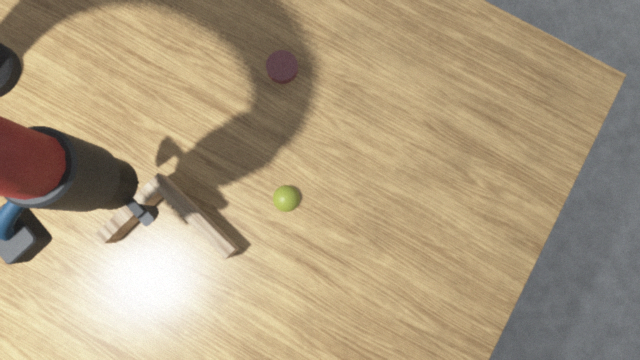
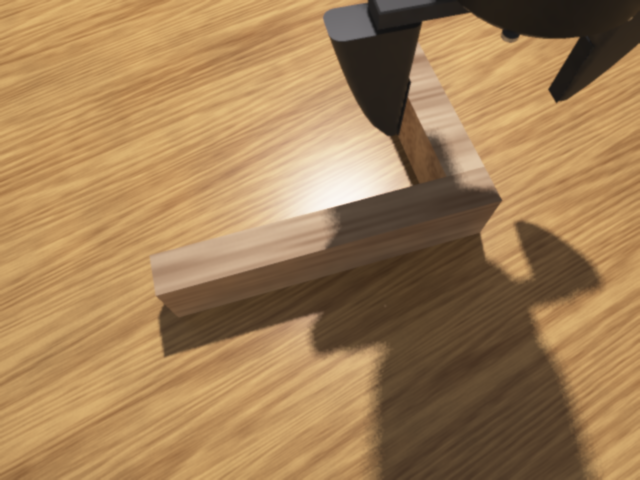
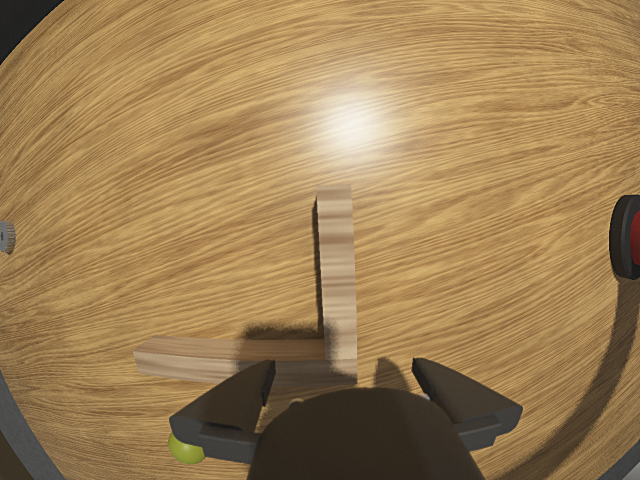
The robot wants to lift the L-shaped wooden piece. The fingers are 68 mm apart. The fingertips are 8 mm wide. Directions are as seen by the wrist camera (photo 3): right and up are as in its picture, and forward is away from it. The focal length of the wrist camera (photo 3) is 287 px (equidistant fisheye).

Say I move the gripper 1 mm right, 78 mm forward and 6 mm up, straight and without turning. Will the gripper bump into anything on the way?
Yes

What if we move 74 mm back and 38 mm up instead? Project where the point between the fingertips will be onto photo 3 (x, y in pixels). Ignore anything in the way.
[377, 356]

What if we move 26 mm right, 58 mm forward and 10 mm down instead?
[374, 343]

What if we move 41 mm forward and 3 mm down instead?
[339, 344]

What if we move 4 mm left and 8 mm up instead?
[336, 352]
